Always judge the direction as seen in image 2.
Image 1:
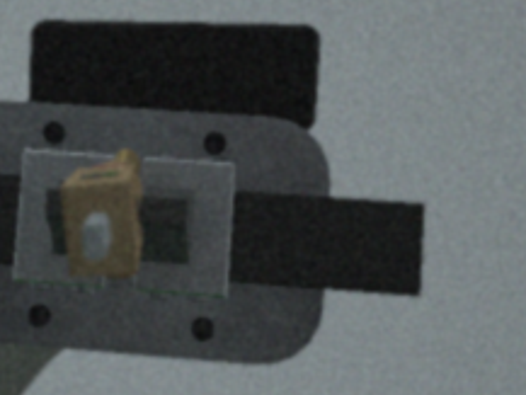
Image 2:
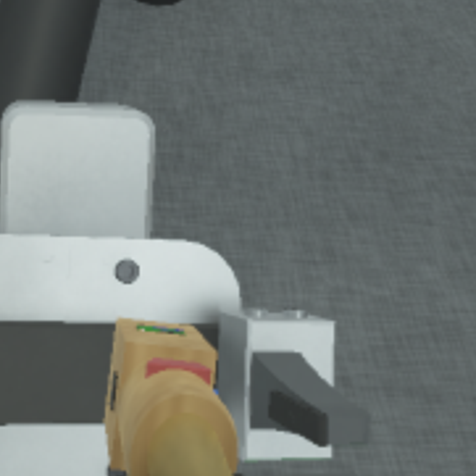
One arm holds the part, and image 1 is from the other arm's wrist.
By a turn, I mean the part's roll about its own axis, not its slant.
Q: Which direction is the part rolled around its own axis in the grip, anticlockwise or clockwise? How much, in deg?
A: clockwise, 8.9 degrees

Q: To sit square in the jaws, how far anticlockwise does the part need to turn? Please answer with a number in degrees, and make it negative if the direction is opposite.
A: 8.9
